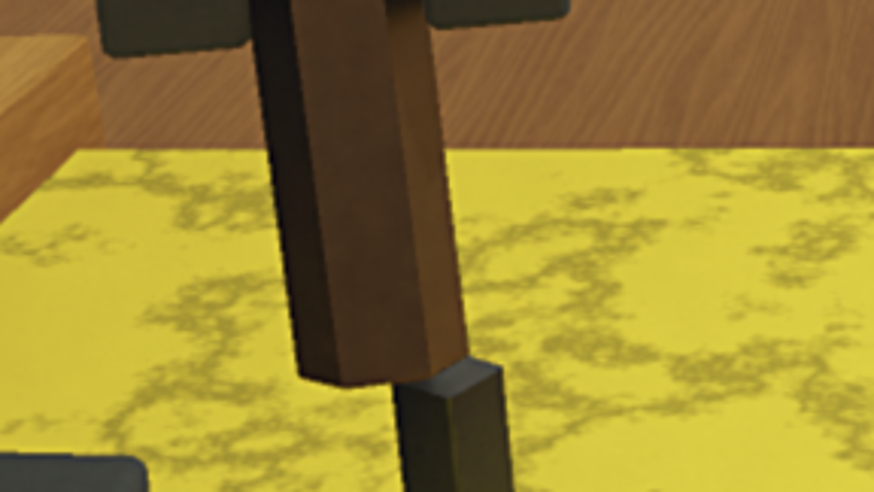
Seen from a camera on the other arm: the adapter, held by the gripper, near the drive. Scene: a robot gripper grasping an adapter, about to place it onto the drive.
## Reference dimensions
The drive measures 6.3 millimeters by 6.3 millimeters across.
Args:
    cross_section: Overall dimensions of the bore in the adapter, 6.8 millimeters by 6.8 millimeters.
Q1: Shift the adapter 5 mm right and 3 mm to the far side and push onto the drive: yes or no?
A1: No. Swing the adapter's upper end 12 degrees to the near side, pivoting on its bottom. Twist it 13 degrees counterclockwise, as seen from its upper end. Then make that move, and push it straight on.

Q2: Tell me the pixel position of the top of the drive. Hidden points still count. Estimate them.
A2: (446, 372)

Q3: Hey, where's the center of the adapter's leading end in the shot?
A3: (384, 368)

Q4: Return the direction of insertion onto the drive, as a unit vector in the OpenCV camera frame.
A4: [0.07, 0.92, 0.38]

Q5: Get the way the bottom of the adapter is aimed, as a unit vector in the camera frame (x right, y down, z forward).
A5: [0.11, 0.98, 0.18]

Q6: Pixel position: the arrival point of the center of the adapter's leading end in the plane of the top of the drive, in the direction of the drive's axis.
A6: (387, 397)

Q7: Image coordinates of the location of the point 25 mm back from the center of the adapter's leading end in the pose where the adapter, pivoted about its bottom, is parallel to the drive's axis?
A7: (346, 44)

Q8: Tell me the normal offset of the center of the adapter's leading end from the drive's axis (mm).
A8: 5 mm
